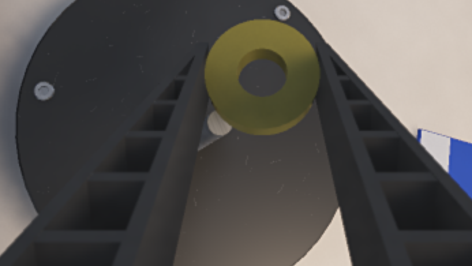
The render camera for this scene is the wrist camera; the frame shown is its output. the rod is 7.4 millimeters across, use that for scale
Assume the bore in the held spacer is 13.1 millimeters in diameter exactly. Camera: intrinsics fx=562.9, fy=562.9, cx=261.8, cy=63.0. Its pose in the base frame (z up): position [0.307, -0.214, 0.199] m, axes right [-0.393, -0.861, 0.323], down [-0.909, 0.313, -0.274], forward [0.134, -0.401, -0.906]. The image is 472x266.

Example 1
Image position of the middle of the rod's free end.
[220, 122]
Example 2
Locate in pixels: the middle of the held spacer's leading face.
[262, 81]
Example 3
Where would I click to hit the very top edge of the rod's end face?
[220, 110]
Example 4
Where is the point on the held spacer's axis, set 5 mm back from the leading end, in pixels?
[262, 76]
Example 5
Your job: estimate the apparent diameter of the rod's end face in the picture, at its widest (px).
26 px
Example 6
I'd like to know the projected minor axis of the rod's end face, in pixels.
24 px
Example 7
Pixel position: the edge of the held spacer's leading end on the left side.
[207, 82]
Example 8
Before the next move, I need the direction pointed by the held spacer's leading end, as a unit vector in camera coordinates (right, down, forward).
[0.00, 0.33, 0.94]
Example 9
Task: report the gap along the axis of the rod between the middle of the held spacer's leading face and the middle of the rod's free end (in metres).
0.0162 m
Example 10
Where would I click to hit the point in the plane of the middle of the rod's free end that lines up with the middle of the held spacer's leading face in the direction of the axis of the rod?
[244, 95]
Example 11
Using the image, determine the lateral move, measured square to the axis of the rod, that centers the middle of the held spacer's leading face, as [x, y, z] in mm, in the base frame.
[-4.9, 10.3, 0.0]
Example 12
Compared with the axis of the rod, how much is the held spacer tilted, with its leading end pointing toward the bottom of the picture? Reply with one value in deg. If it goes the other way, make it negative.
2.6
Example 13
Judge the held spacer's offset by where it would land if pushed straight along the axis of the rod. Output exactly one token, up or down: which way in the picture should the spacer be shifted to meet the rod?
down
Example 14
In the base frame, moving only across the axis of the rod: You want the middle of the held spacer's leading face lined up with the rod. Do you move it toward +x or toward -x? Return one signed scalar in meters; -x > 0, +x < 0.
0.0049
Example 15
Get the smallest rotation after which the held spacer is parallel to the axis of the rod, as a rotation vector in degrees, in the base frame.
[16, -10, 0]
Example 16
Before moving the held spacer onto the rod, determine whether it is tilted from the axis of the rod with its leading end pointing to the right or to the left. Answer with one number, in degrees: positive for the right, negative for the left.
18.8
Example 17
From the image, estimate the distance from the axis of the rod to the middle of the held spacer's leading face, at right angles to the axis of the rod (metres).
0.0114 m
